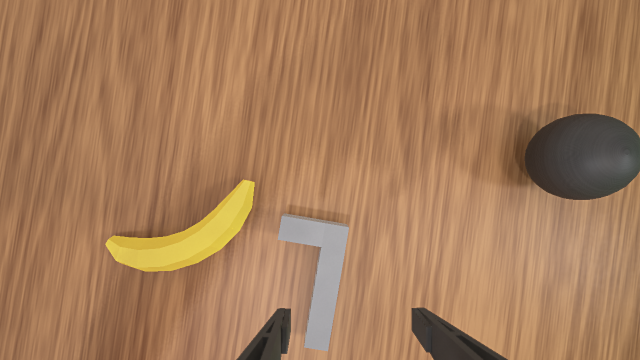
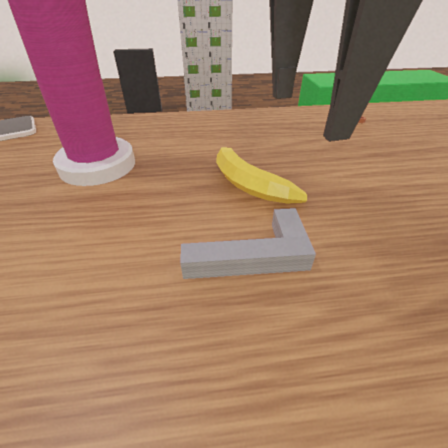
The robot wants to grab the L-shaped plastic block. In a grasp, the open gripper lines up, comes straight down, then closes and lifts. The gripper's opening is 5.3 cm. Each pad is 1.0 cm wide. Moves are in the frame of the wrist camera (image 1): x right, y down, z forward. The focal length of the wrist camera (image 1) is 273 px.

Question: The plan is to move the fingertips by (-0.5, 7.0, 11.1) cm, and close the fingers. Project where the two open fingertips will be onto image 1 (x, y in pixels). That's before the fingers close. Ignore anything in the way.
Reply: (299, 335) and (361, 335)

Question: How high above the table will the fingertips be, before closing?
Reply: 0.9 cm

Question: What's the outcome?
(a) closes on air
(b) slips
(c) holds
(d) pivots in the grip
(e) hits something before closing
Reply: c

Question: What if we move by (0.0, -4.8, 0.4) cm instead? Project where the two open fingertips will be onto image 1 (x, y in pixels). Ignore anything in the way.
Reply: (292, 209) and (407, 210)

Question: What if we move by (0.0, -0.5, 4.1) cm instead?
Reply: (298, 275) and (388, 275)

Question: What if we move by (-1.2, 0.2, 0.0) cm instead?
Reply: (264, 324) and (385, 323)

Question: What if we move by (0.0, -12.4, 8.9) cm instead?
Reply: (303, 97) and (372, 98)

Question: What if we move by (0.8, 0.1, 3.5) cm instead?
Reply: (312, 290) and (405, 289)

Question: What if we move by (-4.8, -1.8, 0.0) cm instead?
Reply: (181, 278) and (302, 277)

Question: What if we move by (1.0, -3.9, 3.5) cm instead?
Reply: (315, 219) and (408, 219)
